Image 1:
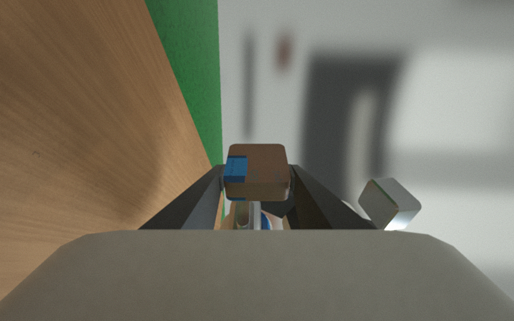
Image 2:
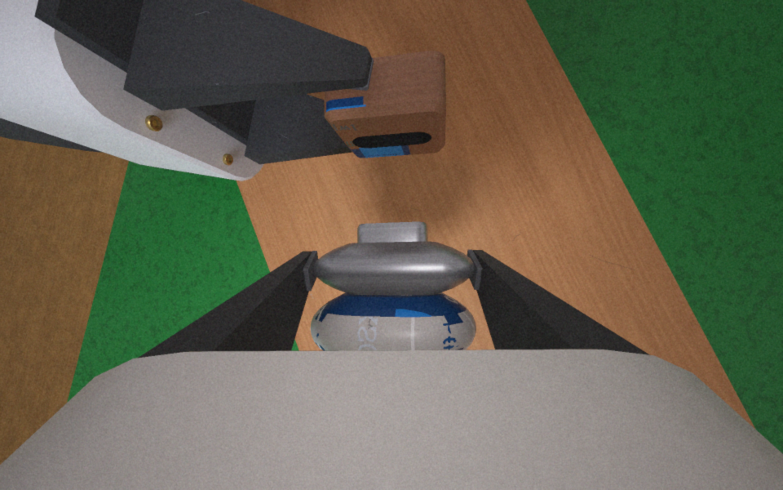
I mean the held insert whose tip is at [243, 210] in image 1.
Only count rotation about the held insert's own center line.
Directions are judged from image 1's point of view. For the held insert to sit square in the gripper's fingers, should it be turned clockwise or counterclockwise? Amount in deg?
Counterclockwise, 9°

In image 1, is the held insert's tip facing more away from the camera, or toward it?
Toward

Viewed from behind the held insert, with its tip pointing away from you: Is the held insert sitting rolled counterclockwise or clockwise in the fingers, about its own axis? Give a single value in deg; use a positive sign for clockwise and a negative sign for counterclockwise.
-9

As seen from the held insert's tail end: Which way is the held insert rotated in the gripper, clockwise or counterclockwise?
Counterclockwise
